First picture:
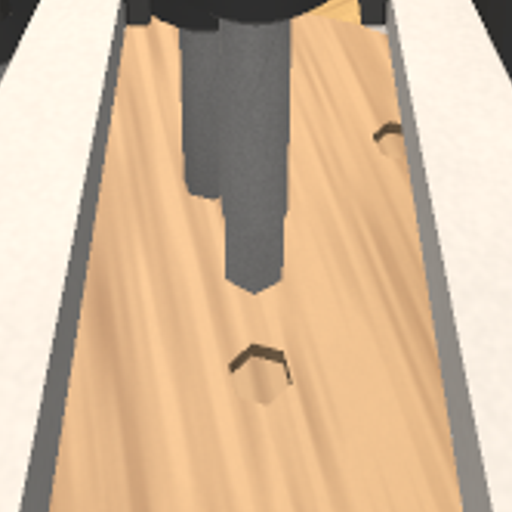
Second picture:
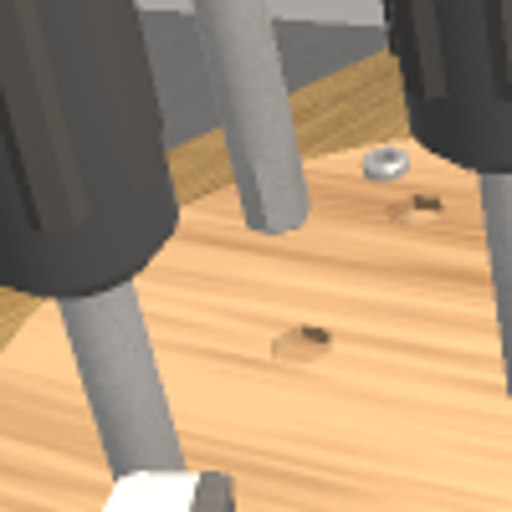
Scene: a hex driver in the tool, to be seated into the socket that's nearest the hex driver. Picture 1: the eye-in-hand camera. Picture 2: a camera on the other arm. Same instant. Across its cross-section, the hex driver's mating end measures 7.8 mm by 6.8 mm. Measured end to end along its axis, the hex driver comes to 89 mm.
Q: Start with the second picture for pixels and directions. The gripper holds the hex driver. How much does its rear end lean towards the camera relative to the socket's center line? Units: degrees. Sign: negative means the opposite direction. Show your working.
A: If it were straight, the hex driver would be seen about 59° from end-on
It's seen about 60° from end-on
Its rear end leans 60 - 59 = 1° farther from the camera, so its tip points closer to the camera
Answer: -1
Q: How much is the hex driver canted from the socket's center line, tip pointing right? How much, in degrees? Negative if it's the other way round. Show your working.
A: Tip at (279, 220)
20 mm back along its center line: (243, 65)
If it were straight, that would be at (247, 65)
The difference has a component of 3.4 px left
At about 9.2 px/mm, that's 3.4 / 9.2 = 0.4 mm
Its rear end leans asin(0.4 / 20) = 1° that way, so its tip points right
Answer: 1
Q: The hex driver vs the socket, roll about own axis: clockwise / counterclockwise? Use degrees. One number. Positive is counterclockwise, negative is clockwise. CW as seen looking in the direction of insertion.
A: -14
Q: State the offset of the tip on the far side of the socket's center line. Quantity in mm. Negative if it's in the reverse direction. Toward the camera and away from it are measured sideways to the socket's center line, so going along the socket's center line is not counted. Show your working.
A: The second picture: tip at (279, 220), socket at (300, 345)
The first picture: tip at (254, 267), socket at (260, 373)
Let g be the gap along the axis, d the offset away from the second picture's camera, and s the offset to the right in the second picture
s ≈ 0.7 mm
In the second picture it looks 14.4 mm out along the axis: 0.81 g + 0.58 d = 14.4
In the first picture it looks 10.5 mm out along the axis: 0.59 g - 0.63 d + 0.5 s = 10.5
Solving: g = 17.5 mm, d = 0.3 mm
Answer: 0.3
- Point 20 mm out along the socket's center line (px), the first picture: (260, 253)
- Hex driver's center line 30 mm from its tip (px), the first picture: (255, 70)
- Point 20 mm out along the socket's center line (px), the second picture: (270, 204)
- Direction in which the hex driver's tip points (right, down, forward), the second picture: [0.14, 0.87, 0.47]
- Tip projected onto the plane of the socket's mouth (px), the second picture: (306, 342)
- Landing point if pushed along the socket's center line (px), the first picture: (254, 371)
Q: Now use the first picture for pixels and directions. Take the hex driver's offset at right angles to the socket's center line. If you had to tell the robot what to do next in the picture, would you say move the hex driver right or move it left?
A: I'd say move it right.
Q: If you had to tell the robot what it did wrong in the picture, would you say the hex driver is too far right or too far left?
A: I'd say it's too far left.
